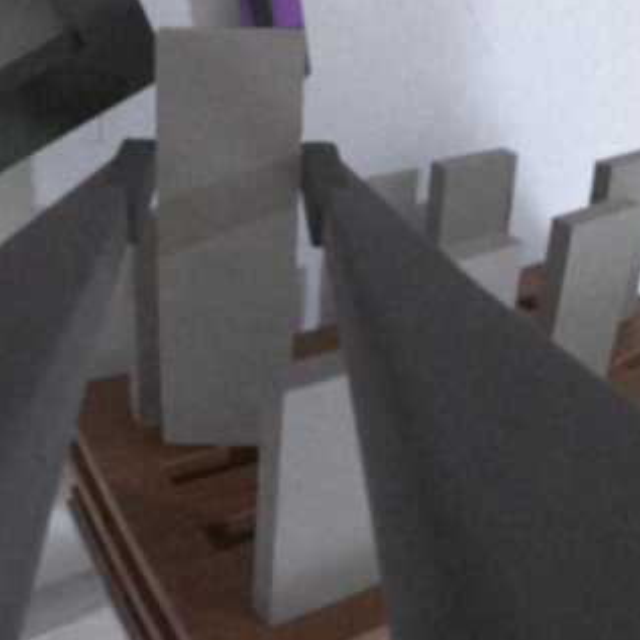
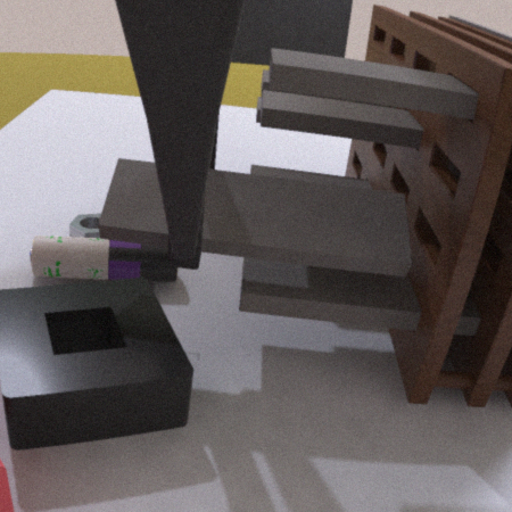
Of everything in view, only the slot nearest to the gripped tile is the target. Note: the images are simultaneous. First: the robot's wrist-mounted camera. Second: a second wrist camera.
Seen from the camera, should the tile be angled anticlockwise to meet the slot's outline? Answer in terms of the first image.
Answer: Yes
